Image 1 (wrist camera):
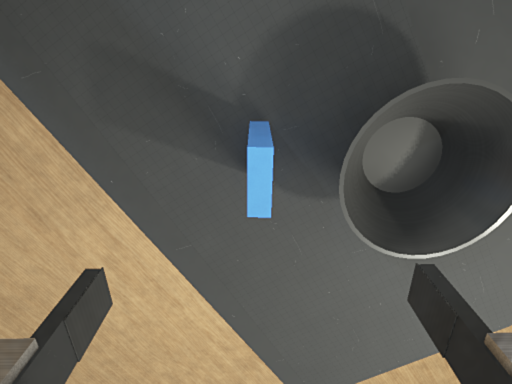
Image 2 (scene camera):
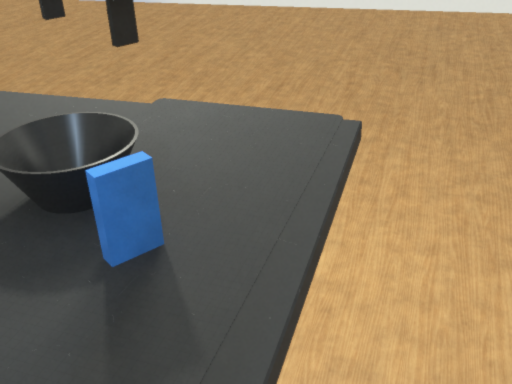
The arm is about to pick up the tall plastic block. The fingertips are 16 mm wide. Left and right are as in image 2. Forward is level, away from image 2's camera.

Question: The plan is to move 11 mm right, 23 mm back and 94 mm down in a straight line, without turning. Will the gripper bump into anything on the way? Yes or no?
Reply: No
